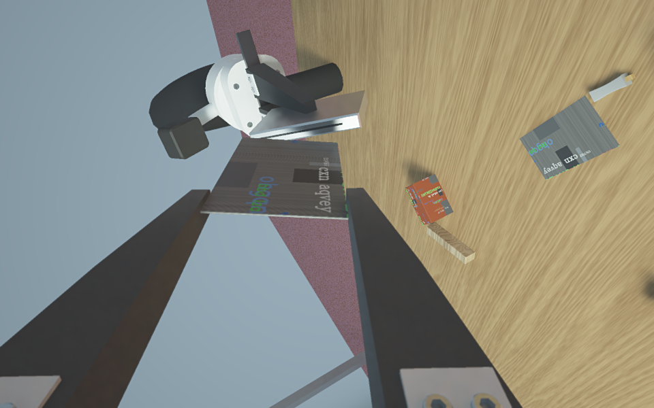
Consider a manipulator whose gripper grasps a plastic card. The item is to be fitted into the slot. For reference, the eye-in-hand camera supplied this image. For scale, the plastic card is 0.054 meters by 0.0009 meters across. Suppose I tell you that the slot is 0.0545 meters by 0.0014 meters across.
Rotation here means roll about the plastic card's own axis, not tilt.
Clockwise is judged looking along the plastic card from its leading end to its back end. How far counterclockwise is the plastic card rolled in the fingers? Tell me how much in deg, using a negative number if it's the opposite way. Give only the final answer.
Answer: 4
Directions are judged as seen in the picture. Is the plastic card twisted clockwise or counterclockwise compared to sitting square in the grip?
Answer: clockwise
